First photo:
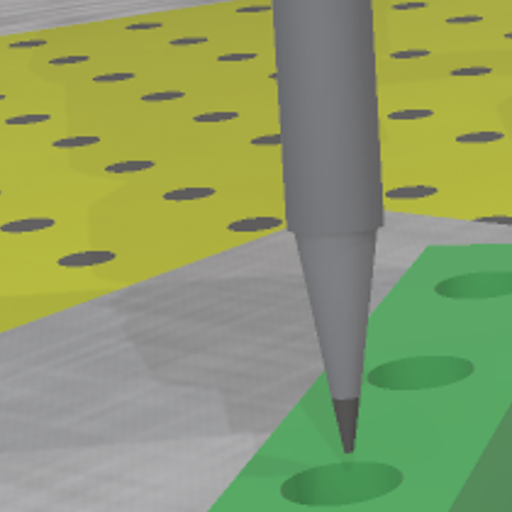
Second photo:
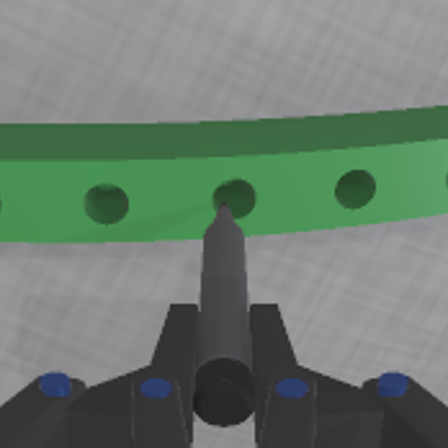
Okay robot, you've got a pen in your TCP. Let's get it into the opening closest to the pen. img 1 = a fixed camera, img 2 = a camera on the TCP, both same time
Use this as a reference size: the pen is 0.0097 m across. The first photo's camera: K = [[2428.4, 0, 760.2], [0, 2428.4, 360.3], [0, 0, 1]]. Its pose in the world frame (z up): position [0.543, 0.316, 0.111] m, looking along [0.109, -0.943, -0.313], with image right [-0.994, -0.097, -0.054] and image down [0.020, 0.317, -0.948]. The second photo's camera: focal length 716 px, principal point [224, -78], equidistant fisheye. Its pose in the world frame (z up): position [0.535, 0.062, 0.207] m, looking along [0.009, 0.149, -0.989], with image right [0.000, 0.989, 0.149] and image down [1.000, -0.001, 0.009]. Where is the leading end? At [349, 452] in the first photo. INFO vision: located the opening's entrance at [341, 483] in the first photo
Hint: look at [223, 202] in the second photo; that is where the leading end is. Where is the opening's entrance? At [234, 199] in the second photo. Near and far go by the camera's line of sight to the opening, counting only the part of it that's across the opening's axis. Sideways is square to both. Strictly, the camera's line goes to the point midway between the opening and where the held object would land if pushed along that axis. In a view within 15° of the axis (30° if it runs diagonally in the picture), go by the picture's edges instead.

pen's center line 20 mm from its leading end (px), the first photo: [337, 257]
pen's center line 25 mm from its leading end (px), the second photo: [223, 241]
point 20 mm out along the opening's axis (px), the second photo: [247, 229]
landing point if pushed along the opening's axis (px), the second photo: [222, 199]
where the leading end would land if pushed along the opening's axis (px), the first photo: [351, 471]
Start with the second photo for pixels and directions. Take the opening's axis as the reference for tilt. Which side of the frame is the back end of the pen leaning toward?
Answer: Left
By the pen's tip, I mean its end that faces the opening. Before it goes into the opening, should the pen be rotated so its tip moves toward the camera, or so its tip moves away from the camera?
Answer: It should be rotated so its tip moves toward the camera.
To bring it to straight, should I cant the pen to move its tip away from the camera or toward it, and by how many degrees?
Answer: Tip toward the camera, 3°
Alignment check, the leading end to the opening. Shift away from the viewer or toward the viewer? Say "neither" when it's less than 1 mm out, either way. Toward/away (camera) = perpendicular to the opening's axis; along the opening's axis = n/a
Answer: away
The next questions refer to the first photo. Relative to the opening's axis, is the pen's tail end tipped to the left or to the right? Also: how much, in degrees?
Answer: 3° right
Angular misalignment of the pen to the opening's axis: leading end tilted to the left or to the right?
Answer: left
